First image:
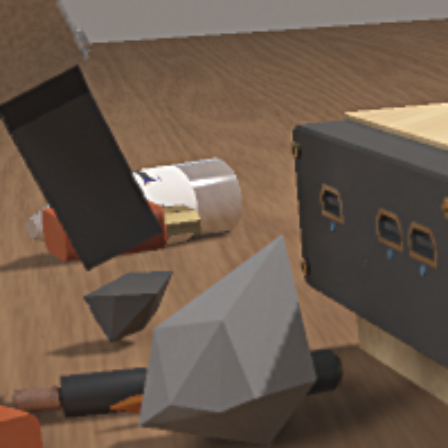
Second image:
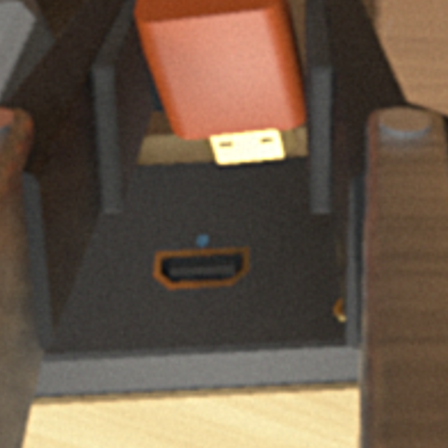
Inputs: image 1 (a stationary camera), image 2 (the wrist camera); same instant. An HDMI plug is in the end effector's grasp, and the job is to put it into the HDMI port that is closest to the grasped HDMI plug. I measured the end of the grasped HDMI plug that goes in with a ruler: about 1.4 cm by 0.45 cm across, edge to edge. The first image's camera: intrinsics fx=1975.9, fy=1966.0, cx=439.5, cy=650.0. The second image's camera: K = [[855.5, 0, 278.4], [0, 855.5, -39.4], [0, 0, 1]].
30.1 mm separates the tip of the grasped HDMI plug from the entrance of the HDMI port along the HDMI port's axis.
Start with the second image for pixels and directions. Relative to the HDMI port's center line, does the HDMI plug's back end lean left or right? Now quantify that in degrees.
left, 5.1 degrees
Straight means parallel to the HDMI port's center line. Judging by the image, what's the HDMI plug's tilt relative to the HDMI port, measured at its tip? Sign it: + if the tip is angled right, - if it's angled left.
5.1°
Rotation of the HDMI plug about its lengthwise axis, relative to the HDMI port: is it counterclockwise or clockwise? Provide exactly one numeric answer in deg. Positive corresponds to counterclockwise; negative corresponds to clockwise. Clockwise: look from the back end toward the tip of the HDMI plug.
-1.2
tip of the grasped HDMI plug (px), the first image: (191, 216)
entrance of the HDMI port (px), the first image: (331, 203)
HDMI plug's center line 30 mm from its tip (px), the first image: (63, 234)
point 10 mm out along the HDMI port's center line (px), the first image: (289, 207)
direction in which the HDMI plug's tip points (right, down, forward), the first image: [0.91, -0.21, 0.37]
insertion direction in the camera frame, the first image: [0.94, -0.17, 0.29]
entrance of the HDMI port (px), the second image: (201, 268)
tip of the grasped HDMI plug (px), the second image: (251, 148)
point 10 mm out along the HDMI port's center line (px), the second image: (194, 235)
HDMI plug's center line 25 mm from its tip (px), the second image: (219, 32)
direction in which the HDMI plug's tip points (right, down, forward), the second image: [0.16, 0.77, 0.62]
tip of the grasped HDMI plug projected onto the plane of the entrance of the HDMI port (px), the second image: (266, 257)
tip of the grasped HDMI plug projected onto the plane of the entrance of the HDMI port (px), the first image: (318, 203)
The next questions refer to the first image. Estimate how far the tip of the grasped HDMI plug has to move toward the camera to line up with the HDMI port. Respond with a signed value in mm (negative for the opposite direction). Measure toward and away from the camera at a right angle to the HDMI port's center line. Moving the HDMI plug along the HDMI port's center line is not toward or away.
+11.5
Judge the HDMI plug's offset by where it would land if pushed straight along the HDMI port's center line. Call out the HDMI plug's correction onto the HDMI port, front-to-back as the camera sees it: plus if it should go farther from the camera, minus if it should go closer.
-11.5 mm
